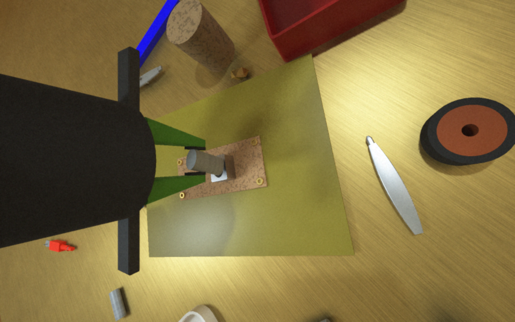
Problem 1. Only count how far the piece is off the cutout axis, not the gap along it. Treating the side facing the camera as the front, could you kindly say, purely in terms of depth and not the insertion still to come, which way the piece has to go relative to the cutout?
Toward the back
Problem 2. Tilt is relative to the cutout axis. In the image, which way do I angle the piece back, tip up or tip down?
Tip up
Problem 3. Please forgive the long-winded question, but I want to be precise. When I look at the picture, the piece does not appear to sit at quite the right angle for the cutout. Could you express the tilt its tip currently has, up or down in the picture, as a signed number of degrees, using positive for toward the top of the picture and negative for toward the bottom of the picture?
-5°
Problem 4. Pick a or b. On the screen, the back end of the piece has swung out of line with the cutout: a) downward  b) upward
b
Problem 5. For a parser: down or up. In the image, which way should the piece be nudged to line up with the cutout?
down
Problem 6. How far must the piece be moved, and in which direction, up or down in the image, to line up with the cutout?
1.6 mm down
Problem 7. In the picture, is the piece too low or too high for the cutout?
It's too high in the picture.
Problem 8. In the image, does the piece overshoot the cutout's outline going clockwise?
Yes.
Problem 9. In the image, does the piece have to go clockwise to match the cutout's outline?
No.
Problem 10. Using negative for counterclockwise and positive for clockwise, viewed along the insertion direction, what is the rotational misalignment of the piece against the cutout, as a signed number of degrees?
+12°
